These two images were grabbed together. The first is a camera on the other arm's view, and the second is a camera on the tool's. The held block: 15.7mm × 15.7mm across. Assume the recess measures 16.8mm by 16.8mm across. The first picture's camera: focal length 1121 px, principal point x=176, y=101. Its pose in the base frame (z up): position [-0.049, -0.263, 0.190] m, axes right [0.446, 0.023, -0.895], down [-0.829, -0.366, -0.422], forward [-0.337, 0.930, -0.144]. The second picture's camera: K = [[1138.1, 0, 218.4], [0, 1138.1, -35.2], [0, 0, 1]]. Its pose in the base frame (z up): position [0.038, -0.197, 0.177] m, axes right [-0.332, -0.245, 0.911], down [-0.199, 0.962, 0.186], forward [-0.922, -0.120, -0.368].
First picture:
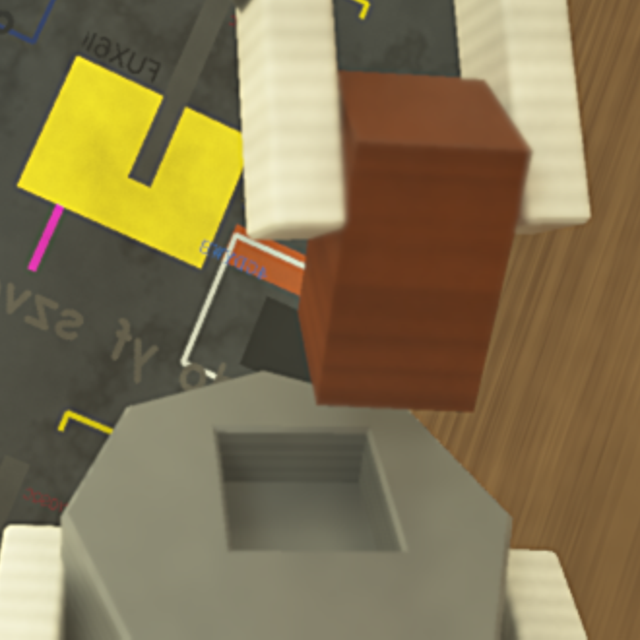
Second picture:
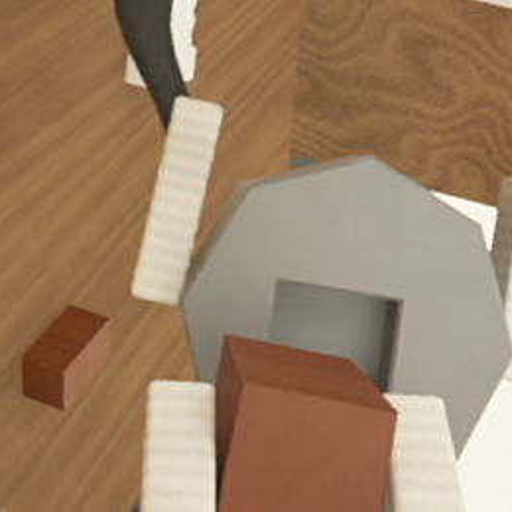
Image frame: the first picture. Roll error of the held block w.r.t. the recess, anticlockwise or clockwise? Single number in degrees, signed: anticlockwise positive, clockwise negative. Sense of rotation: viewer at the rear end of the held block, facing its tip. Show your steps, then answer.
Across its tip, its midline runs from x=306, y=356 to x=454, y=363
Matched to the recess, that would run from x=306, y=358 to x=453, y=362
So it's rolled about 2° clockwise
Final answer: -2
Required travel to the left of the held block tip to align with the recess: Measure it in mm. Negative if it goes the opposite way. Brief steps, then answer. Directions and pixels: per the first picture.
Tip at x=380, y=360, recess at x=304, y=484
Gap along the axis ≈ 11.5 mm
Pushed straight in, it lands at x=366, y=446
Its miss has a component of 55.3 px to the right
Scale that way ≈ 9.57 px/mm
Offset = 55.3 / 9.57 = 5.8 mm
Final answer: 5.8
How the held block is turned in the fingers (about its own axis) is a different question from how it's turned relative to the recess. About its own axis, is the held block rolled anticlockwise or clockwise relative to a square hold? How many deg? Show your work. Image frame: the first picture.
Across its tip, its midline runs from x=306, y=356 to x=454, y=363
Square in the fingers, that would run from x=308, y=363 to x=451, y=357
So it's rolled about 8° clockwise
Final answer: Clockwise, 8°
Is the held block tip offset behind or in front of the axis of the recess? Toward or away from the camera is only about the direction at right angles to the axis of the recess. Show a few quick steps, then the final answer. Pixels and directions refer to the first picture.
The first picture: tip at x=380, y=360, recess at x=304, y=484
The second picture: tip at x=274, y=411, recess at x=329, y=356
Let g be the gap along the axis, d the offset away from the first picture's camera, and s the offset to the right in the first picture
s ≈ 5.8 mm
In the first picture it looks 13.6 mm out along the axis: 0.73 g + 0.68 d - 0.02 s = 13.6
In the second picture it looks -9.3 mm across the axis (right is positive): -0.93 d - 0.36 s = -9.3
Solving: g = 11.6 mm, d = 7.8 mm
Final answer: Behind
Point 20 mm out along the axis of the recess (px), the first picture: x=326, y=326
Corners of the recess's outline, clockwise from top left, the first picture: x=217, y=428, x=367, y=429, x=402, y=547, x=232, y=547
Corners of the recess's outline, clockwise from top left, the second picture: x=276, y=281, x=400, y=301, x=382, y=432, x=257, y=412
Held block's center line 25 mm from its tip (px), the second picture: x=299, y=468
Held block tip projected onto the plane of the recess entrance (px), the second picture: x=265, y=392
